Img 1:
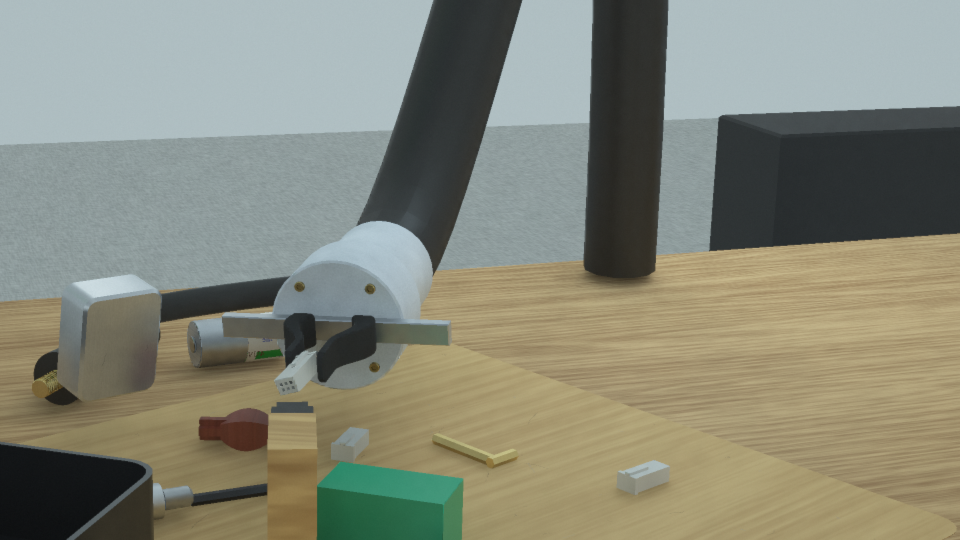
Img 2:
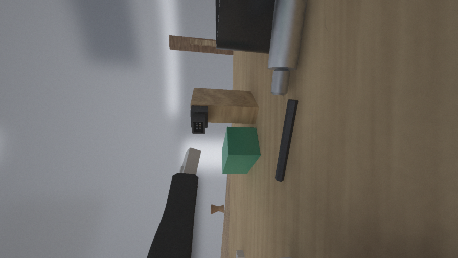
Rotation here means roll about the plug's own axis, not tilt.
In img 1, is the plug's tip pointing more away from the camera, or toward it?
toward

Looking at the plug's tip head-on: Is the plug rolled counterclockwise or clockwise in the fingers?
counterclockwise
